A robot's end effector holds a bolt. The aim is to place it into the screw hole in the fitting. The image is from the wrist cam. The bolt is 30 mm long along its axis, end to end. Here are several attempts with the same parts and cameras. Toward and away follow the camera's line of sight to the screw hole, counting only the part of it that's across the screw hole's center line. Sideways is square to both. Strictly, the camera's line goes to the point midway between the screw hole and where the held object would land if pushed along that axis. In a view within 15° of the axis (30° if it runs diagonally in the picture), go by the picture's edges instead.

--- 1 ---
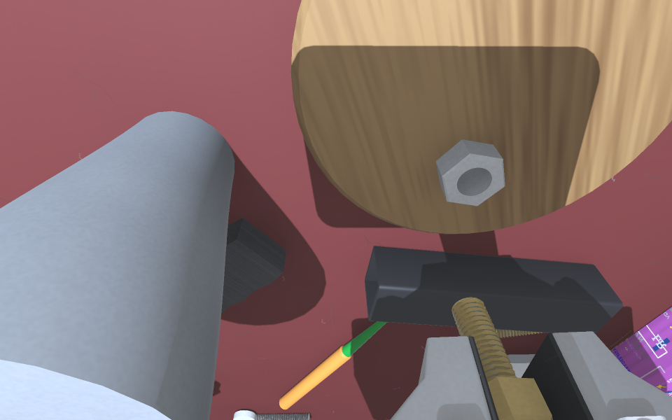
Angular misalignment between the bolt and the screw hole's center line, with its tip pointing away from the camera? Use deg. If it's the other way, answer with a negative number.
3.7
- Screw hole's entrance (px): (474, 182)

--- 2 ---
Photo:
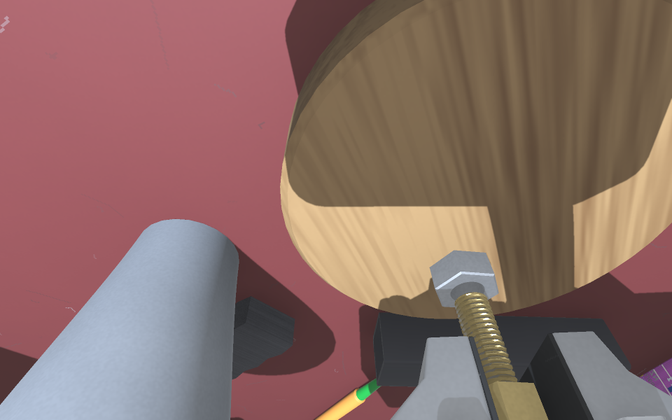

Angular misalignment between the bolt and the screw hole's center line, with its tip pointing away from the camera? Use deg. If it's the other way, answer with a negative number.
0.0
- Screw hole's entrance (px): (467, 292)

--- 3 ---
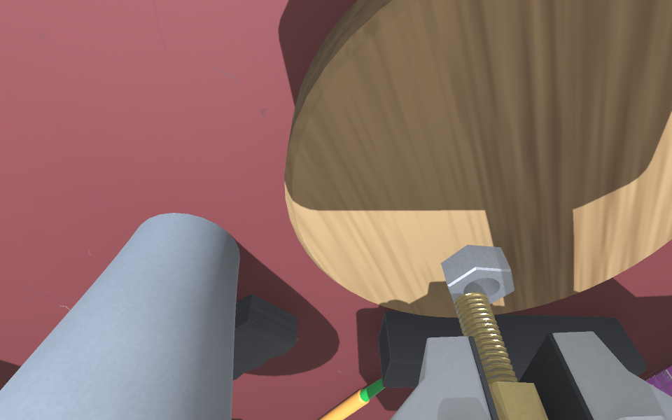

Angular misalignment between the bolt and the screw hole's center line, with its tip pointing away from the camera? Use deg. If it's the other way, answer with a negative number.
0.0
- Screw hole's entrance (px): (481, 289)

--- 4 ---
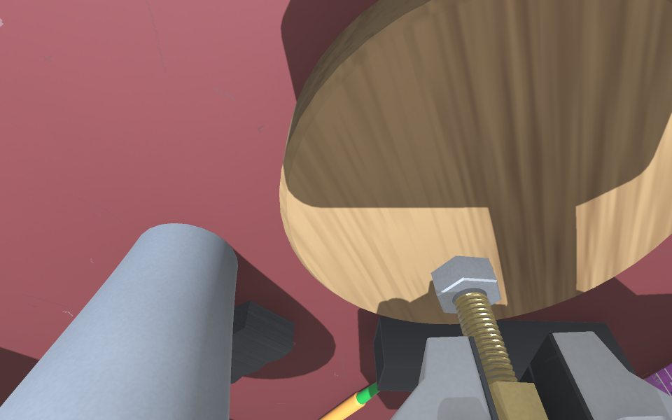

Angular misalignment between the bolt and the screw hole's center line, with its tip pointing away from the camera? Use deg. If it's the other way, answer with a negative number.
0.0
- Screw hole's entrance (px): (469, 298)

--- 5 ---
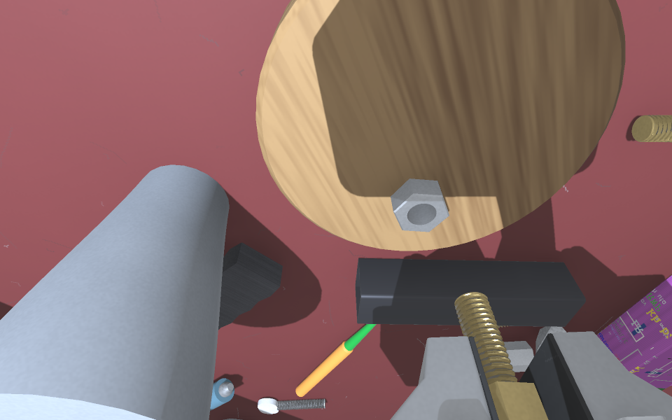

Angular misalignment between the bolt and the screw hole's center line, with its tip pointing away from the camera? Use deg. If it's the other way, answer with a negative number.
0.0
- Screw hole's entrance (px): (421, 214)

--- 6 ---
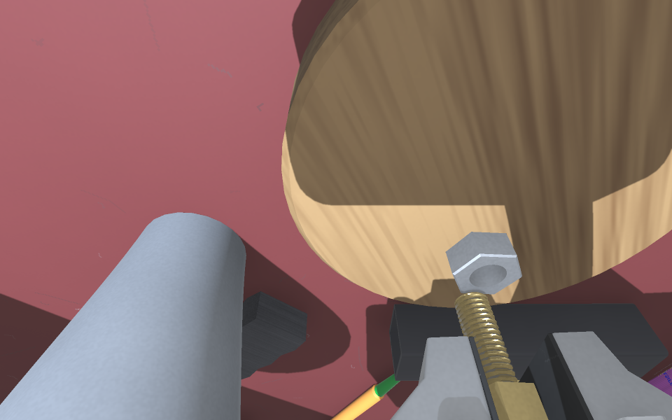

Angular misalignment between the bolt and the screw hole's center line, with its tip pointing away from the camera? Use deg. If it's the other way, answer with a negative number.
0.0
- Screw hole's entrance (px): (487, 276)

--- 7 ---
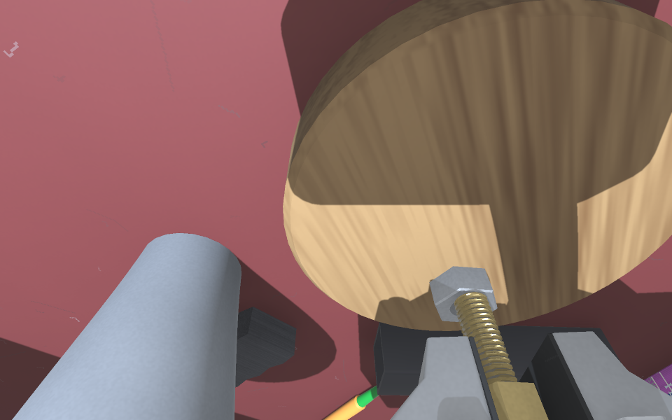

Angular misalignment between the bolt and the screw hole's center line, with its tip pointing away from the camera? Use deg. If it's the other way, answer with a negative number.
-0.1
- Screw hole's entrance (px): (466, 307)

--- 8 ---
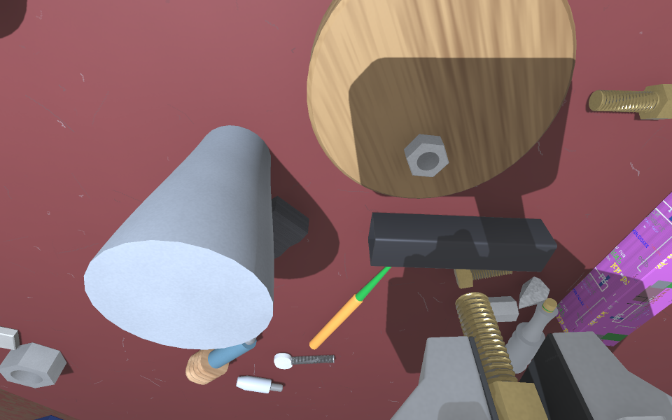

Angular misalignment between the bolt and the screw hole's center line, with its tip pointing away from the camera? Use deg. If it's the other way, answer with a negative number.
-0.4
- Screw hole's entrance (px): (428, 161)
